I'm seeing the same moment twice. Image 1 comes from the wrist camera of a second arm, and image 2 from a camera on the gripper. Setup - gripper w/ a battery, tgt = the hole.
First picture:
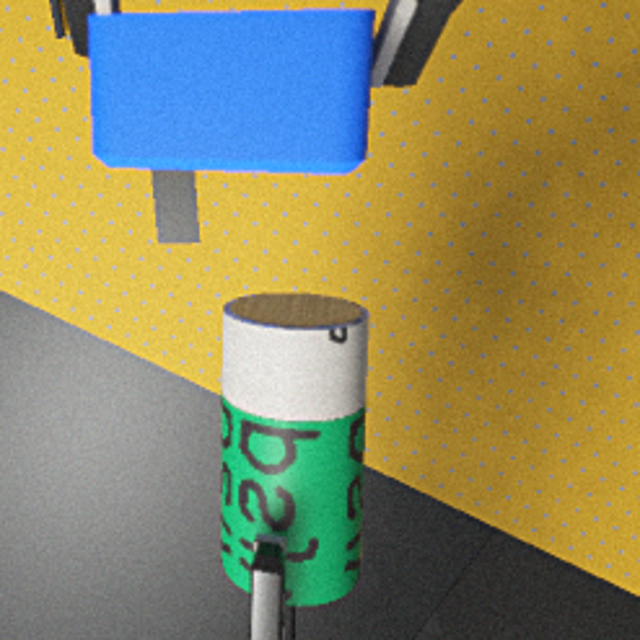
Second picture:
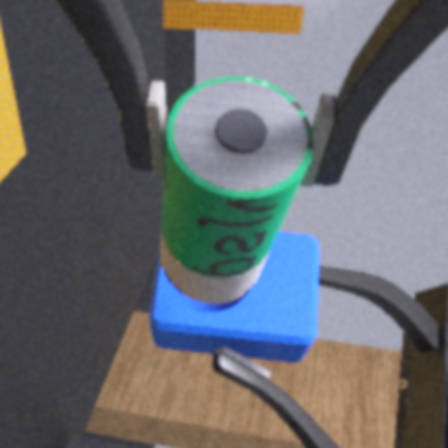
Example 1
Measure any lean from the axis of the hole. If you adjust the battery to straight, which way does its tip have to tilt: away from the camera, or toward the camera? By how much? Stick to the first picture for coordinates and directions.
Toward the camera, 4.7 degrees
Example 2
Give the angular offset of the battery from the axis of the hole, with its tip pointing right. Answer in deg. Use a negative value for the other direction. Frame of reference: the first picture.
-0.8
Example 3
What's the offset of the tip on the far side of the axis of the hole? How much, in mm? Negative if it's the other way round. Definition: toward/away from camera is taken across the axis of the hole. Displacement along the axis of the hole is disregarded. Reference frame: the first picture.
-1
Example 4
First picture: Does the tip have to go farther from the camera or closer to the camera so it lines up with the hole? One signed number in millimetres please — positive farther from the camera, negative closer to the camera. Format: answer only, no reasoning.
1
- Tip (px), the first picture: (294, 307)
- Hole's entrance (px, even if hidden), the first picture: (244, 144)
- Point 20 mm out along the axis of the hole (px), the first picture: (241, 254)
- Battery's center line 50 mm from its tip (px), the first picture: (289, 562)
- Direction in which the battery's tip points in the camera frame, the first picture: [-0.01, -0.99, -0.15]
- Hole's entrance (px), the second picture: (210, 272)
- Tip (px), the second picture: (211, 257)
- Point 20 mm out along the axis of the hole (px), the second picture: (212, 241)
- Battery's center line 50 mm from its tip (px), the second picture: (240, 133)
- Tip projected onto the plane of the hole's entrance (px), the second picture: (208, 302)
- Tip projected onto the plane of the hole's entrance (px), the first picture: (300, 146)
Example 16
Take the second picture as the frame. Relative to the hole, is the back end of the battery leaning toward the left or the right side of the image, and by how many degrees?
Toward the right side, 4.5 degrees
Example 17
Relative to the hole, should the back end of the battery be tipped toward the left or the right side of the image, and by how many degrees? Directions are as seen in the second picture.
Toward the left side, 4.5 degrees
